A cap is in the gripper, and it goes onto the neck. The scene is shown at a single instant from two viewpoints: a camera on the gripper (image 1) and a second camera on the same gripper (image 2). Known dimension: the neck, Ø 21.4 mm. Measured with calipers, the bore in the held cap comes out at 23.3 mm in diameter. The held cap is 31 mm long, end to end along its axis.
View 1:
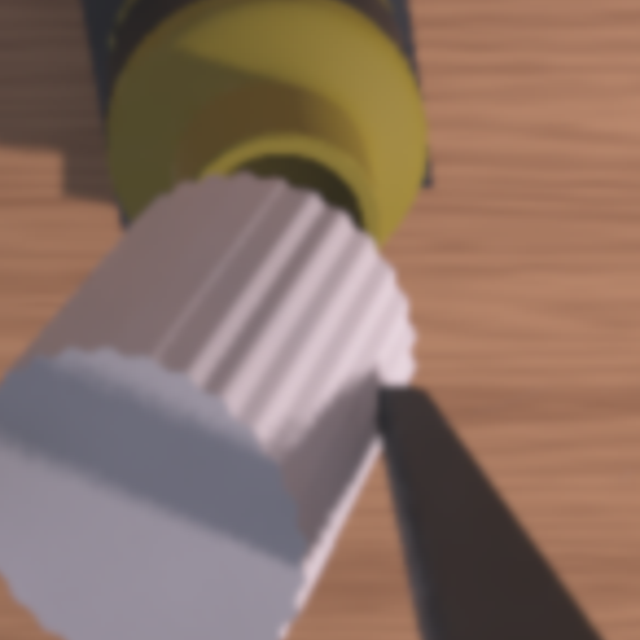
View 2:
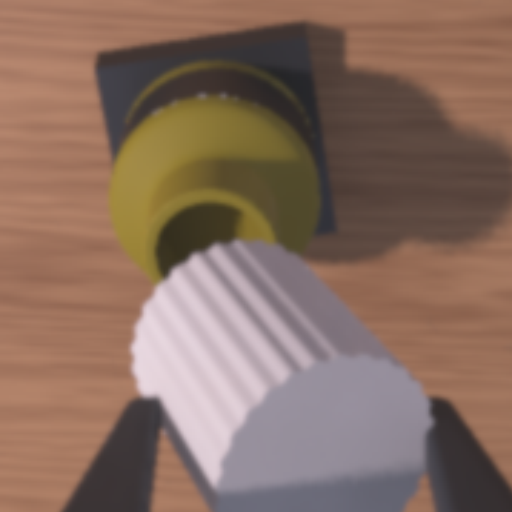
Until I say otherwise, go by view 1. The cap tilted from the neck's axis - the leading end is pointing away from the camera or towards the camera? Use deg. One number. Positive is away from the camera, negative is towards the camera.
+4
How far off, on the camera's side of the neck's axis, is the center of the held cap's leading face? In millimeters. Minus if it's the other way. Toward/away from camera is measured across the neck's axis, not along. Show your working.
View 1: leading end at [261, 319], neck at [280, 230]
View 2: leading end at [230, 334], neck at [210, 253]
Let g be the gap along the axis, d the offset away from view 1's camera, and s the offset to the right in view 1
s ≈ -3.0 mm
In view 1 it looks 7.6 mm out along the axis: 0.49 g + 0.87 d + 0.01 s = 7.6
In view 2 it looks 11.0 mm out along the axis: 0.46 g - 0.87 d + 0.19 s = 11.0
Solving: g = 20.2 mm, d = -2.6 mm
So: +2.6
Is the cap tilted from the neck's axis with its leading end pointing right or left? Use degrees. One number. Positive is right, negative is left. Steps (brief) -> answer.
Leading end at [261, 319]
30 mm back along its center line: [135, 509]
If it were straight, that would be at [287, 532]
The difference has a component of 148.9 px left
At about 12.79 px/mm, that's 148.9 / 12.79 = 11.6 mm
Its rear end leans asin(11.6 / 30) = 23° that way, so its leading end points right
So: +23
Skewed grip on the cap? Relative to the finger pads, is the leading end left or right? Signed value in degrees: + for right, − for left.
+23
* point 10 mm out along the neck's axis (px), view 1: [287, 281]
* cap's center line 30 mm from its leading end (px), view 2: [324, 459]
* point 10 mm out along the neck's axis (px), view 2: [208, 285]
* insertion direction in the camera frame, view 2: [0.00, -0.26, 0.97]
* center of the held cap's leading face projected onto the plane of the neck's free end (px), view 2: [232, 265]
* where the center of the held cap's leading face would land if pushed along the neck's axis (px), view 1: [247, 211]
